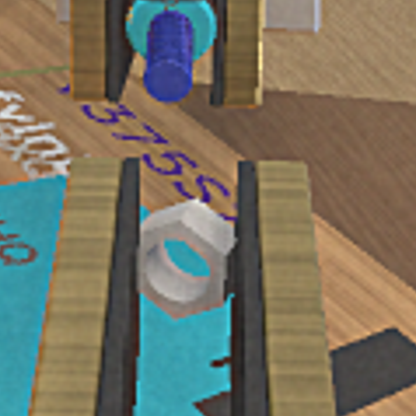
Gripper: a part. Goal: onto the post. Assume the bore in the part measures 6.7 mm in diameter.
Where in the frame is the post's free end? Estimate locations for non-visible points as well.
(168, 82)
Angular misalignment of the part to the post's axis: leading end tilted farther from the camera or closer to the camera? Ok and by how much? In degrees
farther, 7°
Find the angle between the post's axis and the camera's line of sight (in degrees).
29°
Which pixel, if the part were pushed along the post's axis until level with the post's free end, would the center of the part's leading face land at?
(197, 89)
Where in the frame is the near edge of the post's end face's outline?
(168, 61)
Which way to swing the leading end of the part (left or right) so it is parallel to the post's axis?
left
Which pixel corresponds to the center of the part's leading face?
(195, 246)
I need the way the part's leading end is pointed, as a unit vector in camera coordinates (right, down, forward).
[0.33, -0.36, 0.87]
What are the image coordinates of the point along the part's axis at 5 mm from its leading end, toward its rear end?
(177, 270)
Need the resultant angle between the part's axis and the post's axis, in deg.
21°
